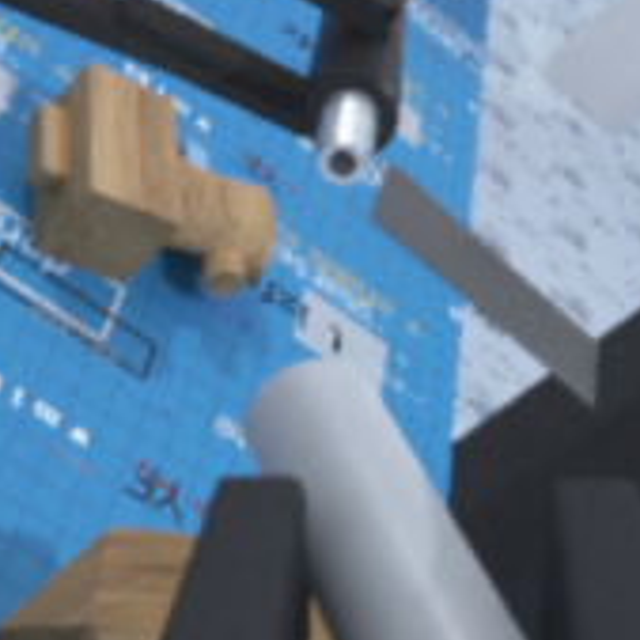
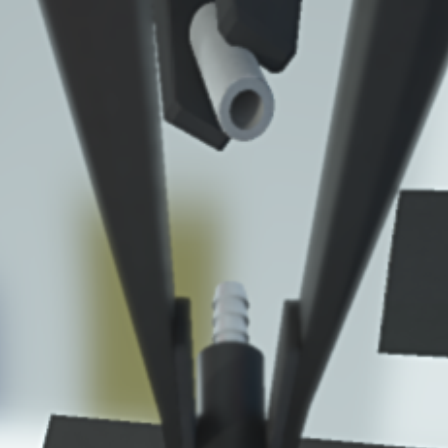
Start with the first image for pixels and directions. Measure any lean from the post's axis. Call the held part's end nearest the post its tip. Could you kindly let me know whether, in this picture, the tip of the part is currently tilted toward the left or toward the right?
The tip is tilted toward the left.
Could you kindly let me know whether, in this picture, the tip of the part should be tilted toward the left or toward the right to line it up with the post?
The tip should be tilted toward the right.
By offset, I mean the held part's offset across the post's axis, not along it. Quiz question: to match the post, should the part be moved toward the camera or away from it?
Toward it
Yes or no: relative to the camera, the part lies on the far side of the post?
Yes
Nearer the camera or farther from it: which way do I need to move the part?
Nearer the camera.
